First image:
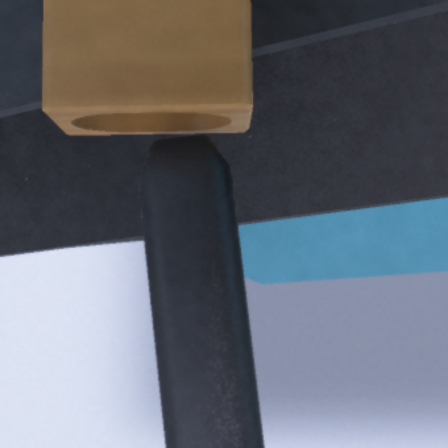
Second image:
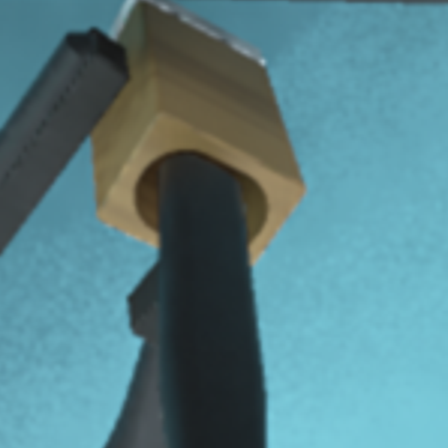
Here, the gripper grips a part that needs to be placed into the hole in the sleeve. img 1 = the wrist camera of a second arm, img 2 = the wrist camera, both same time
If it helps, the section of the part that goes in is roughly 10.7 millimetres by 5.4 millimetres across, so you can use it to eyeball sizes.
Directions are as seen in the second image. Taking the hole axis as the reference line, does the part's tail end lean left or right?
left

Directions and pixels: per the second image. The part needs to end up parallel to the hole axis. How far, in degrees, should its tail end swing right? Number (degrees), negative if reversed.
3.4

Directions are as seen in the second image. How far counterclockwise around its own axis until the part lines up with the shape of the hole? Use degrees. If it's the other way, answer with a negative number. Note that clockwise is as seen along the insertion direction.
-4.1

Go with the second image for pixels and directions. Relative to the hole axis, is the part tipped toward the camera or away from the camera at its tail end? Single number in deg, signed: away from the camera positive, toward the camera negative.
-4.8

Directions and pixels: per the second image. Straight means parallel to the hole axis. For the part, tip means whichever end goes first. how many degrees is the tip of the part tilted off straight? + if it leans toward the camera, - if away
-4.8°

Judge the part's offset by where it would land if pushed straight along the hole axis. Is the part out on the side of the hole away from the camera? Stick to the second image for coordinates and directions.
No

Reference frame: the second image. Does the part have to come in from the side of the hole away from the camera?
No

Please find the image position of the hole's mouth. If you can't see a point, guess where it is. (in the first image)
(151, 122)

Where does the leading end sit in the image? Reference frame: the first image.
(180, 138)

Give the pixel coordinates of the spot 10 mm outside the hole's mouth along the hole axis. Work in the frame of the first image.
(151, 213)

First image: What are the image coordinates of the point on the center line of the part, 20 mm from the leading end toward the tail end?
(200, 316)

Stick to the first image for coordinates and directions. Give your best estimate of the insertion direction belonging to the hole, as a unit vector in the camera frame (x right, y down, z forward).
[0.00, -0.99, 0.16]

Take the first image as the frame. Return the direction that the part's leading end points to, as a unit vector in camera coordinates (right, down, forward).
[-0.10, -0.98, 0.15]

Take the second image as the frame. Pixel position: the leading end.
(199, 172)

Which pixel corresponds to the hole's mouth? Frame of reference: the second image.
(201, 204)

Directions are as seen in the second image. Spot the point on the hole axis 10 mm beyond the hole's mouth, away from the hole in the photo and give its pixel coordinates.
(210, 245)

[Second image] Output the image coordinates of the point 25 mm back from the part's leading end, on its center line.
(205, 269)

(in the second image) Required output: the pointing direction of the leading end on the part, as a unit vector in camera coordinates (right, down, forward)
[0.01, -0.62, 0.79]

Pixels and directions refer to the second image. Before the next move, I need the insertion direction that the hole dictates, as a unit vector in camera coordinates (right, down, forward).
[-0.06, -0.67, 0.74]

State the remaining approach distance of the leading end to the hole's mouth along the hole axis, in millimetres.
1 mm

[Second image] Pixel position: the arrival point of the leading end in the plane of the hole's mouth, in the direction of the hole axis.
(198, 167)

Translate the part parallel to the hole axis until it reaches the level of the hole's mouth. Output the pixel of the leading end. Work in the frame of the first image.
(180, 128)
